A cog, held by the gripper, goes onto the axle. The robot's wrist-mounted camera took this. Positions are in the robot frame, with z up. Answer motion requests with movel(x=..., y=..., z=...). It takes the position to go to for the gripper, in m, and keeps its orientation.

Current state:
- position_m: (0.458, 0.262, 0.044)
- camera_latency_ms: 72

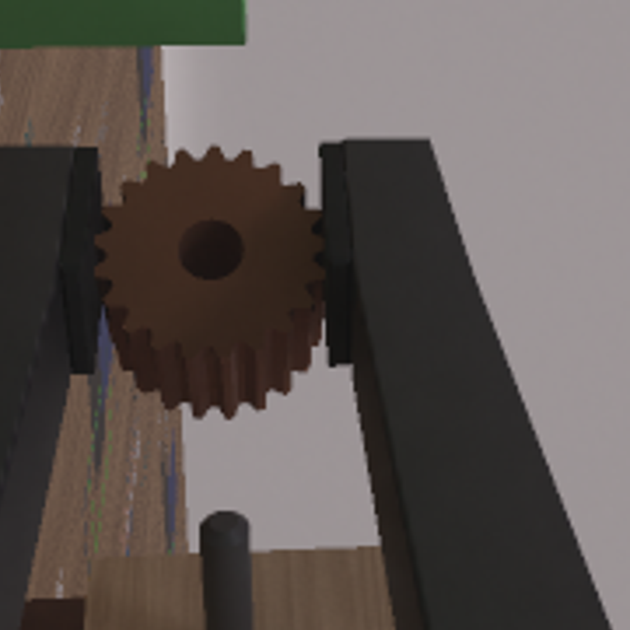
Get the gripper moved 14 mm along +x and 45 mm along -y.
movel(x=0.472, y=0.217, z=0.044)
